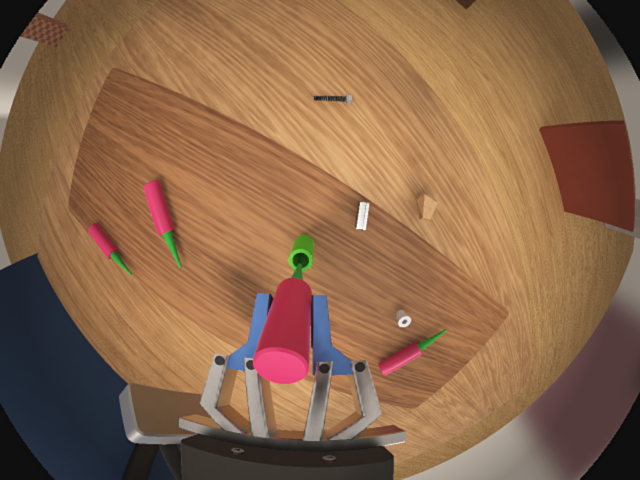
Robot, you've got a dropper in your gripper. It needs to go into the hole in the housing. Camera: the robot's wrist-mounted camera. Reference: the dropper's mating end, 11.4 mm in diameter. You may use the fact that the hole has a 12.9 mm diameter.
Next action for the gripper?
It's lined up and straight, so slide it straight in.
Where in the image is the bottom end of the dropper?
[299, 264]
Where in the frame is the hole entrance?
[300, 260]
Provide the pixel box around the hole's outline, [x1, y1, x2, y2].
[292, 252, 309, 268]
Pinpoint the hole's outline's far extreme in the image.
[299, 268]
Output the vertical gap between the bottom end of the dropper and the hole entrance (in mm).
9 mm
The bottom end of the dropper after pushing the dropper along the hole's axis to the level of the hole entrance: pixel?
[300, 260]
